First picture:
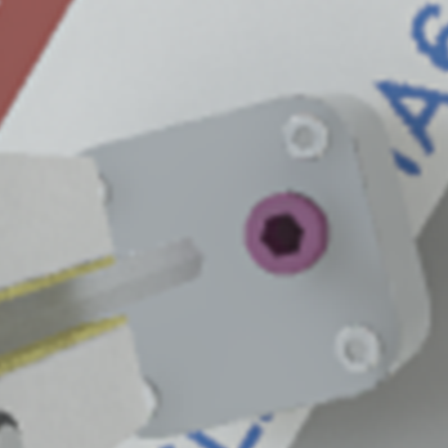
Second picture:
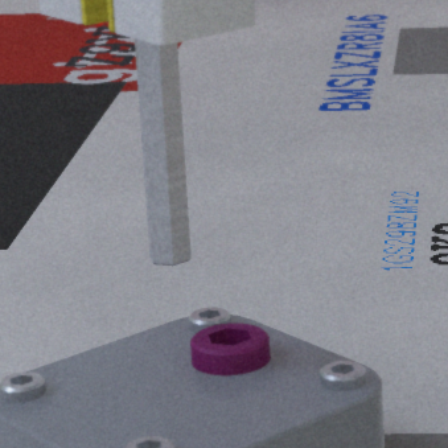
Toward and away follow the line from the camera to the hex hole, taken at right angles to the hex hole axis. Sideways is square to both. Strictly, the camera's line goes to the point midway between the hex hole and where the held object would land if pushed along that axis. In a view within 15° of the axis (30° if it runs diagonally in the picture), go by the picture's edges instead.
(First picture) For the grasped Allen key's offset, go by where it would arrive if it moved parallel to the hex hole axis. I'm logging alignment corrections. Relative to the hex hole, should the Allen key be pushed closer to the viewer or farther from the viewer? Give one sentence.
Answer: It should be pushed closer to the viewer.
